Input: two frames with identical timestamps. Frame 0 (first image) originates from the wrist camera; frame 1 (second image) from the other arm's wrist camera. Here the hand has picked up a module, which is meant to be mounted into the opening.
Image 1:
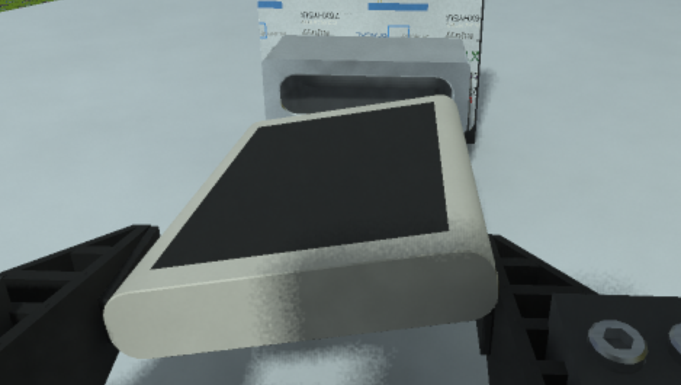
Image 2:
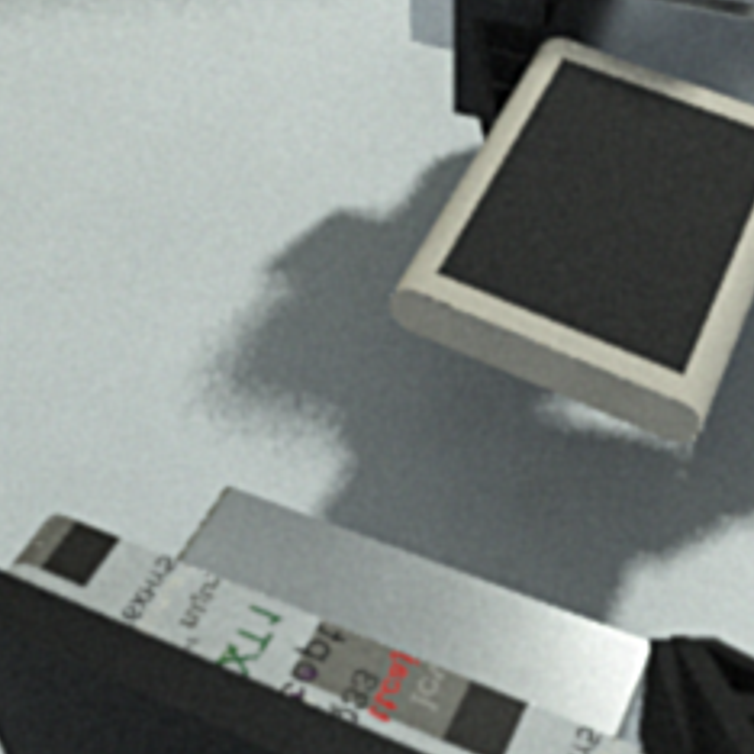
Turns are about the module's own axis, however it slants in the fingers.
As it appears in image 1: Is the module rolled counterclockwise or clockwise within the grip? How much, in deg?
10° counterclockwise
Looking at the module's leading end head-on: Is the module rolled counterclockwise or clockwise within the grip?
clockwise
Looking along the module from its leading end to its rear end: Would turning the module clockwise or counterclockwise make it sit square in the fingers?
counterclockwise
